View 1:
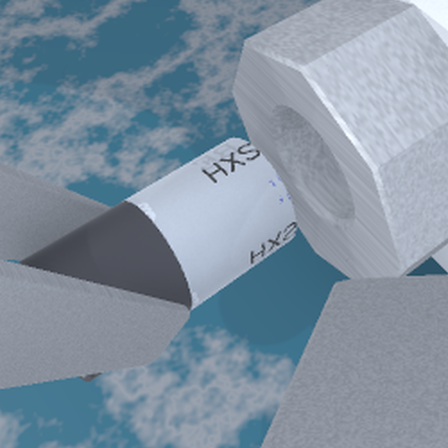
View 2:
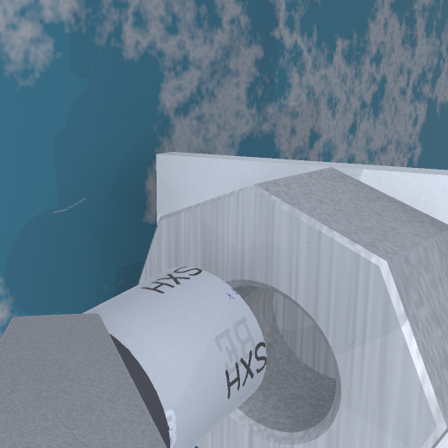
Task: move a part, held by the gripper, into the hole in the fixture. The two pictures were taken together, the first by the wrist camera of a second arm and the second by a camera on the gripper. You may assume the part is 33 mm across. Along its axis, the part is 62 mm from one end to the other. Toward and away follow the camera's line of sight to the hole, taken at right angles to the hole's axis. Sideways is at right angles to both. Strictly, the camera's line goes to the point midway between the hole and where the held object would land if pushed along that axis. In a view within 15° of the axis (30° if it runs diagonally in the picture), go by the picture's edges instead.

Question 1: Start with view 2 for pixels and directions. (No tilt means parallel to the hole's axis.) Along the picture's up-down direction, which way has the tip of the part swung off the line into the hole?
Upward
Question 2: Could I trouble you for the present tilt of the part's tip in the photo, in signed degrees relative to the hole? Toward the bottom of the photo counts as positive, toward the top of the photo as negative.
-6°
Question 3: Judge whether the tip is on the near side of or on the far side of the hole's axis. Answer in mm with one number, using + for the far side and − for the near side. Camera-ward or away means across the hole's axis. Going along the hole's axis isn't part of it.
0.3
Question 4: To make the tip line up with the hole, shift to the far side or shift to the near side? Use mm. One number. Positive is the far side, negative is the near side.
-0.3
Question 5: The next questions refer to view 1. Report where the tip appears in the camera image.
(260, 189)
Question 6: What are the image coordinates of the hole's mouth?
(311, 168)
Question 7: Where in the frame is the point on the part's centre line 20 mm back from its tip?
(199, 228)
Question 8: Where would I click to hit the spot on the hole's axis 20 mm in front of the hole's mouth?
(249, 206)
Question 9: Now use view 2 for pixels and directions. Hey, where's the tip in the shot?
(200, 334)
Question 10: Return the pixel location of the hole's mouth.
(257, 360)
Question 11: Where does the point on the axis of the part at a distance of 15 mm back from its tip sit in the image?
(160, 361)
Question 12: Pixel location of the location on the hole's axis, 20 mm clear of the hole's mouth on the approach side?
(204, 391)
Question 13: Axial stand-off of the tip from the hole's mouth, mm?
12.1 mm
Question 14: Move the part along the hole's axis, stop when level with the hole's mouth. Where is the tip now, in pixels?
(231, 319)
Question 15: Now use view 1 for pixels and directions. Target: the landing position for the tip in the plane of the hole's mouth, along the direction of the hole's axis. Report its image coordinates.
(295, 166)
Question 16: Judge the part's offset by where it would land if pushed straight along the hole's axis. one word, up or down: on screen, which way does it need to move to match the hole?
down
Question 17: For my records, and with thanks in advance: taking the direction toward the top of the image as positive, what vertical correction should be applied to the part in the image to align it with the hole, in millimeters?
-2.6 mm
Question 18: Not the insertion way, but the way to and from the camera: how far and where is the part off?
10.6 mm too far from the camera
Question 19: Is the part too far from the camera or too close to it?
Too far from the camera, by 10.6 mm.
